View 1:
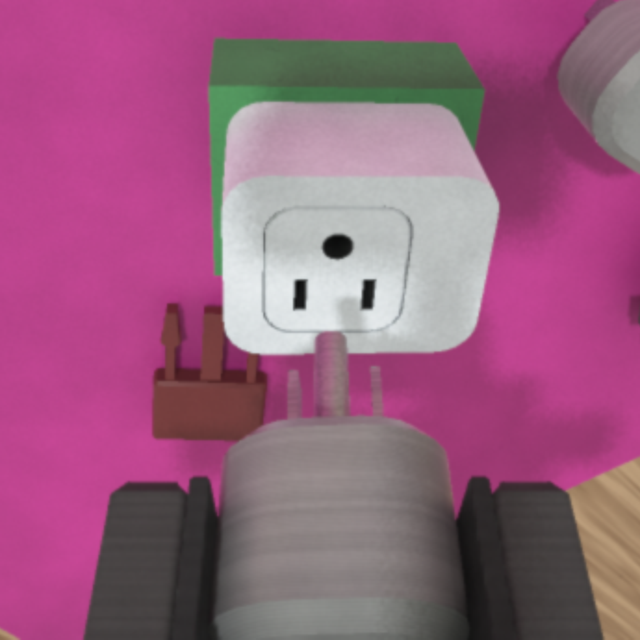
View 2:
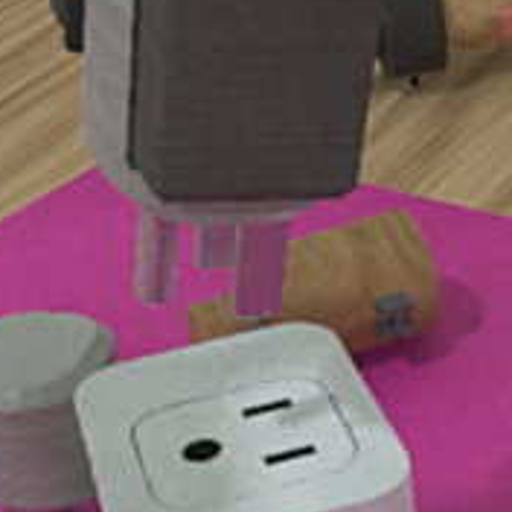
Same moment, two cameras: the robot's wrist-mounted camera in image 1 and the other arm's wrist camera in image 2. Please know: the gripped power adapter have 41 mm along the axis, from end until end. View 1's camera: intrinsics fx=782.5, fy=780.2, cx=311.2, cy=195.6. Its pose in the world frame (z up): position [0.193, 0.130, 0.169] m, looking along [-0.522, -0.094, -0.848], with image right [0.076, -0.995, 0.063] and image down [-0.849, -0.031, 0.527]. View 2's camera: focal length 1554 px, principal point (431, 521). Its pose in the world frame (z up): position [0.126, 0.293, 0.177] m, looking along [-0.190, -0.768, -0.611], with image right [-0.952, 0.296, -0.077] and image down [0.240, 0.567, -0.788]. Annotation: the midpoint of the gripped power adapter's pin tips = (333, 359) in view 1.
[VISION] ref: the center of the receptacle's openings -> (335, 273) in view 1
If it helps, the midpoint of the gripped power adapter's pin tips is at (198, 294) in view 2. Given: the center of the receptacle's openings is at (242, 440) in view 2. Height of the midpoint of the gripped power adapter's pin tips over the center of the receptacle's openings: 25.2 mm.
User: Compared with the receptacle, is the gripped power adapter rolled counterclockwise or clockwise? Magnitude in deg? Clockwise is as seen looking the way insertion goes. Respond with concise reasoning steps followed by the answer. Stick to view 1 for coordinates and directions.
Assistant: Across its tip, its midline runs from (287, 361) to (379, 357)
Matched to the receptacle, that would run from (286, 358) to (379, 360)
So it's rolled about 7° counterclockwise
So: 7 degrees counterclockwise
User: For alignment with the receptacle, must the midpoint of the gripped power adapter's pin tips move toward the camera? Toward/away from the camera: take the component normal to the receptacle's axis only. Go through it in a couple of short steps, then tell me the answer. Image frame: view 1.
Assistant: View 1: tip at (333, 359), receptacle at (335, 273)
View 2: tip at (198, 294), receptacle at (242, 440)
Let g be the gap along the axis, d the offset away from view 1's camera, and s the offset to the right in view 1
s ≈ -2.4 mm
In view 1 it looks 13.0 mm out along the axis: 0.61 g + 0.79 d + 0.01 s = 13.0
In view 2 it looks -2.2 mm across the axis (right is positive): 0.96 d - 0.29 s = -2.2
Solving: g = 25.3 mm, d = -3.0 mm
So: No
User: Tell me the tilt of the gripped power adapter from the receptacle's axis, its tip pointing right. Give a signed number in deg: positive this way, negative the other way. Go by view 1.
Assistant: +5
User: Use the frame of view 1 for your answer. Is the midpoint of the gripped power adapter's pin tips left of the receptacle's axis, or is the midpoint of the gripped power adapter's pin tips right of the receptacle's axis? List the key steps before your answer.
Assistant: Tip at (333, 359), receptacle at (335, 273)
Gap along the axis ≈ 25.2 mm
Pushed straight in, it lands at (321, 261)
Its miss has a component of 13.2 px left
Scale that way ≈ 5.51 px/mm
Offset = 13.2 / 5.51 = 2.4 mm
So: Left
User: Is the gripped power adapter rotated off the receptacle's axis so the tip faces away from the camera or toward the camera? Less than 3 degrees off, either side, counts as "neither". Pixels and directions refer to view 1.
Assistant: Toward
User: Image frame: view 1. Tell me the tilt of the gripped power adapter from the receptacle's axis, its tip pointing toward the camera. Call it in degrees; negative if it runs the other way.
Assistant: +13
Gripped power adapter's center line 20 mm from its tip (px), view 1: (336, 485)
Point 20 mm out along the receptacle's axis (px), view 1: (347, 348)
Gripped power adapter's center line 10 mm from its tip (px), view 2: (204, 222)
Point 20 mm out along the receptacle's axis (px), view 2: (219, 314)
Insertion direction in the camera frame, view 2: [0.08, 0.79, 0.61]
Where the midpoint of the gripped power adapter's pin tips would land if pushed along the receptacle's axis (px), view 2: (229, 455)
